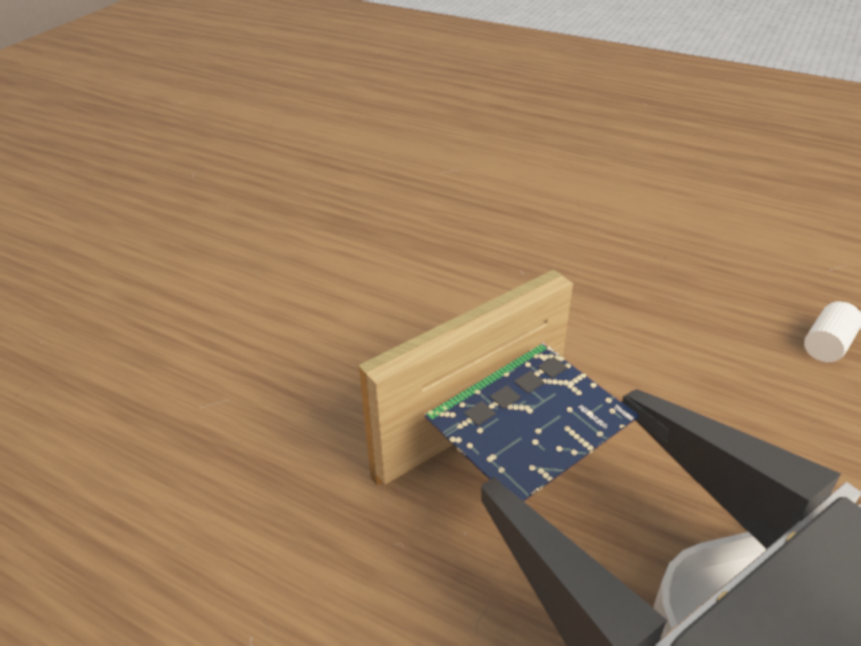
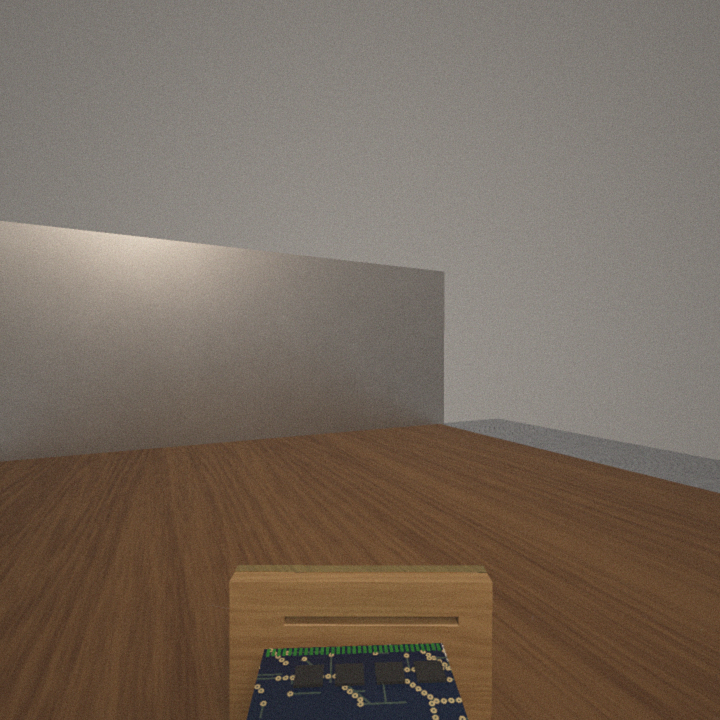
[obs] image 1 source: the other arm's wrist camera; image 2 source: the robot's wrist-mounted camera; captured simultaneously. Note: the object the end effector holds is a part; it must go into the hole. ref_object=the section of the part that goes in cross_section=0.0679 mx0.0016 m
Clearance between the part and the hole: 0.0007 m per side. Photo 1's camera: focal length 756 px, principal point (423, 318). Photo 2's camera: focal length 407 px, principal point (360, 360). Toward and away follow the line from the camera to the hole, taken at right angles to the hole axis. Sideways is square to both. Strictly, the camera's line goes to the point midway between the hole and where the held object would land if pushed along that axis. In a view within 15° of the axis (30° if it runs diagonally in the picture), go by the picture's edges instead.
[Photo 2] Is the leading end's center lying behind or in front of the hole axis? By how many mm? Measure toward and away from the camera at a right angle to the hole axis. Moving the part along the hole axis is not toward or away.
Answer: Behind, 5.4 mm
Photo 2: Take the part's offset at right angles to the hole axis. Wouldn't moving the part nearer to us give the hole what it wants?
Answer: Yes
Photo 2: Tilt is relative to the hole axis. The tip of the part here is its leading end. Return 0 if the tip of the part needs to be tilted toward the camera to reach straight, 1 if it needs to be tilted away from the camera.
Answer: 1
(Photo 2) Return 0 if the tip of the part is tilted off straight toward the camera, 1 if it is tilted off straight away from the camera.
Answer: 0
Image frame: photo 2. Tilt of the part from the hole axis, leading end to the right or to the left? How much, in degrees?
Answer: Left, 3 degrees
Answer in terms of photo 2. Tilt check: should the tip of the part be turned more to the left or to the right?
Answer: right
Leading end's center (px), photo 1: (485, 377)
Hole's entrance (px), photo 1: (488, 353)
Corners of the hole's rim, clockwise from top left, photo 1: (423, 385), (547, 319), (547, 324), (423, 390)
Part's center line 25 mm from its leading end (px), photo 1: (526, 412)
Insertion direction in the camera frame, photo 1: [-0.58, -0.52, 0.63]
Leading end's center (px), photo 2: (354, 647)
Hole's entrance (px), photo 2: (371, 621)
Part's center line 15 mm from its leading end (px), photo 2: (355, 679)
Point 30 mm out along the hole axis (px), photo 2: (373, 681)
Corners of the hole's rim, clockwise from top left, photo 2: (284, 617), (458, 617), (457, 625), (284, 624)
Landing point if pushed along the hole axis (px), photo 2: (354, 634)
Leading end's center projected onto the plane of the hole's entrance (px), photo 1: (475, 368)
